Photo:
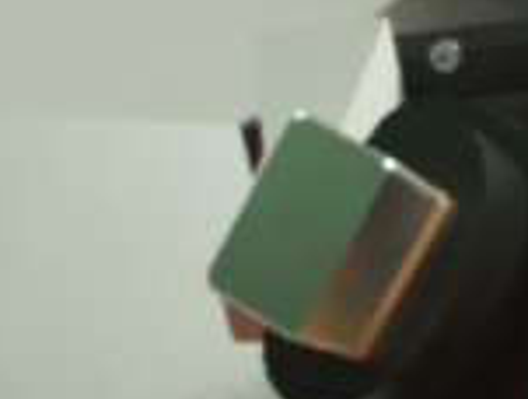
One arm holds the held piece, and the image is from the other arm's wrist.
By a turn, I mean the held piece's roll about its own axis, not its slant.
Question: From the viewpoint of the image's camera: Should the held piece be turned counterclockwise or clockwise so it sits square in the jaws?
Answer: counterclockwise
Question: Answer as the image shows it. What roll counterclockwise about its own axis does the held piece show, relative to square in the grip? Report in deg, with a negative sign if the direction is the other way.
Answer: -32
